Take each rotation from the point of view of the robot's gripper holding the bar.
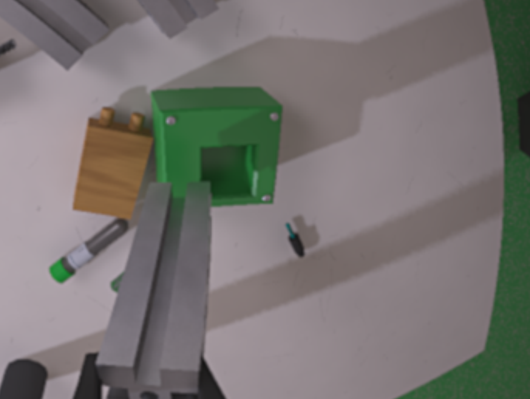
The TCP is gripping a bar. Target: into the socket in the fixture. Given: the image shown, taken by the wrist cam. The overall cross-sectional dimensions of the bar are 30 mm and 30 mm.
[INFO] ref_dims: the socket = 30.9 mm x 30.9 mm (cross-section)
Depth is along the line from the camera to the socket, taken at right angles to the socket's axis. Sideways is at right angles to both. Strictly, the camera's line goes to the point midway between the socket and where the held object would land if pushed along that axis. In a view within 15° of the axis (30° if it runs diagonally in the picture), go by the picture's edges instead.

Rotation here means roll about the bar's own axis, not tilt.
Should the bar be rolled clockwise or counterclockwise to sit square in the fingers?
clockwise
